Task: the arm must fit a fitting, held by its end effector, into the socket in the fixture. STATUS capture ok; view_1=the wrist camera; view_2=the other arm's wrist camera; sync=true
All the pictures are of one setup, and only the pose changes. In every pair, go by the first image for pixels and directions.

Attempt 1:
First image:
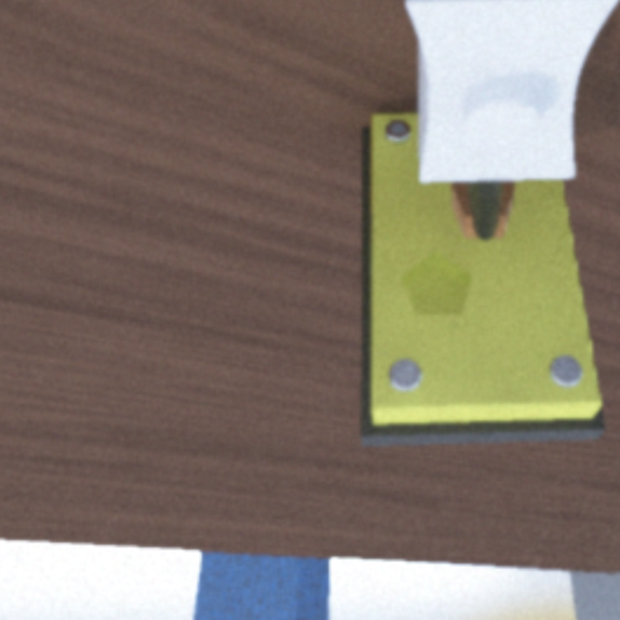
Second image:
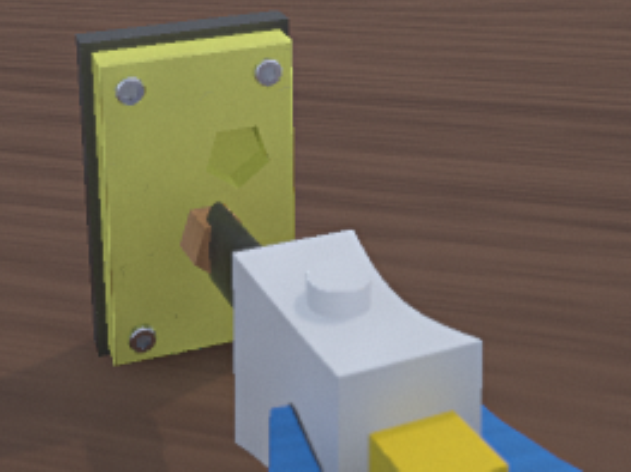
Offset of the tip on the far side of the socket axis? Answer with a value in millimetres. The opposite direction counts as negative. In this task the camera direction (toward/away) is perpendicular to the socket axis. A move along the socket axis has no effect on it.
12.4

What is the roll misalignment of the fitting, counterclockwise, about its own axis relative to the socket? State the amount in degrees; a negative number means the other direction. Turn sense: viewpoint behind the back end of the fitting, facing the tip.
-2

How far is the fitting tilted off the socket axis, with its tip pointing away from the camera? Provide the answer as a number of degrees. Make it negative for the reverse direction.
4

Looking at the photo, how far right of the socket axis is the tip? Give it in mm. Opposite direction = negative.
5.9

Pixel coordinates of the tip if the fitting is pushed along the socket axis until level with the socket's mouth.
(479, 233)

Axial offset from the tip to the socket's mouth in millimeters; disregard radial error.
6.5 mm

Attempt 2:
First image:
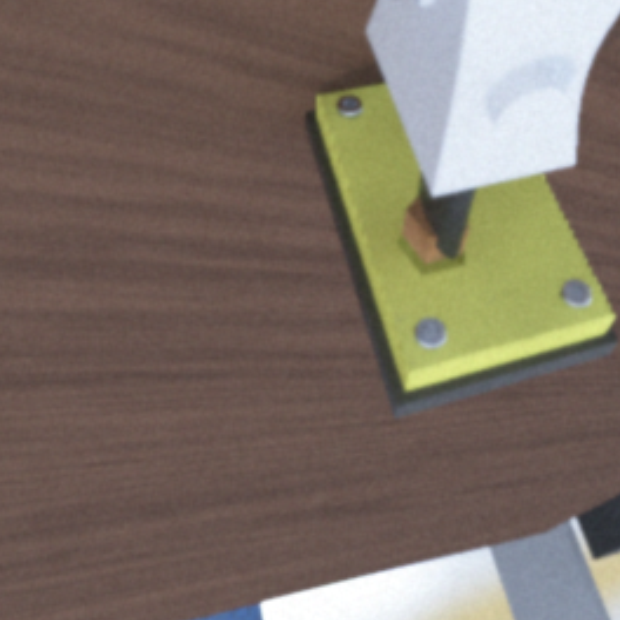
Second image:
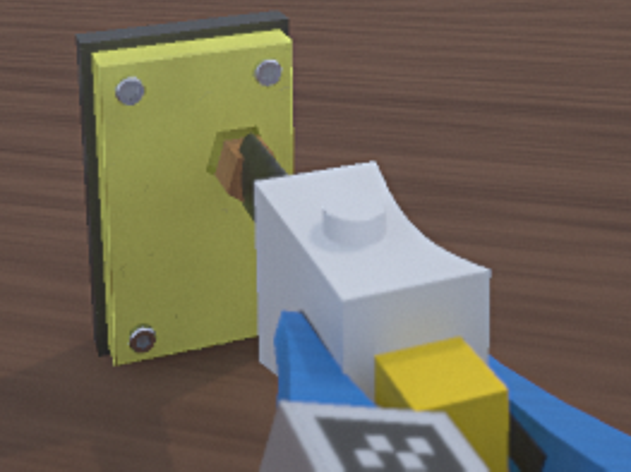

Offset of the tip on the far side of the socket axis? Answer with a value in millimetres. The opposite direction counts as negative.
-0.1

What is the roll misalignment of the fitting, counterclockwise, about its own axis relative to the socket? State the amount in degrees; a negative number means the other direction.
0

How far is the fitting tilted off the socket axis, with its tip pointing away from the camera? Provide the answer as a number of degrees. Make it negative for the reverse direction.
0

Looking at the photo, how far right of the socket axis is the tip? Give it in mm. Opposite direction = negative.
0.0

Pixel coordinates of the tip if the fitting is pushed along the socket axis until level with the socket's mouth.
(433, 244)

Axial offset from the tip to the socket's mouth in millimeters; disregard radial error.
2.3 mm

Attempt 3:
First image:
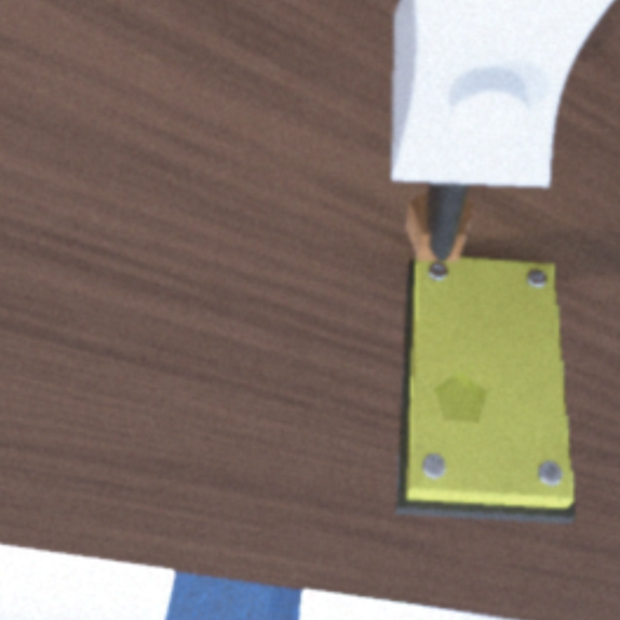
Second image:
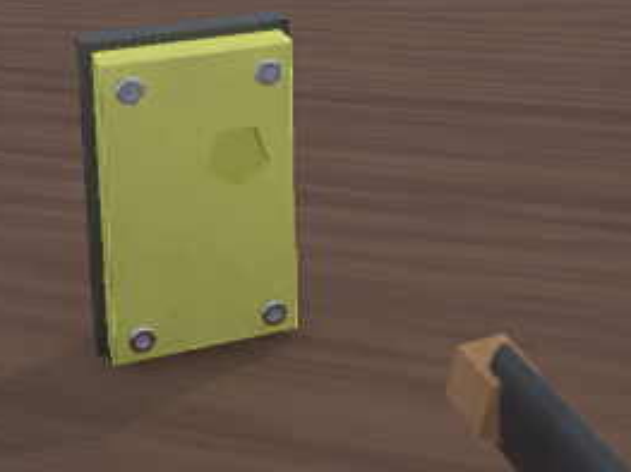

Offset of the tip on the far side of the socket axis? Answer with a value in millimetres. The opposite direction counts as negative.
0.5

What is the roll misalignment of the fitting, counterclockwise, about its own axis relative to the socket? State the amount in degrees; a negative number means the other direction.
2

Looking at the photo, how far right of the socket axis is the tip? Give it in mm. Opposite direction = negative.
-13.9

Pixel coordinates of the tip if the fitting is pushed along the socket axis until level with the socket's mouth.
(407, 379)

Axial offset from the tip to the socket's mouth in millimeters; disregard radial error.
67.5 mm
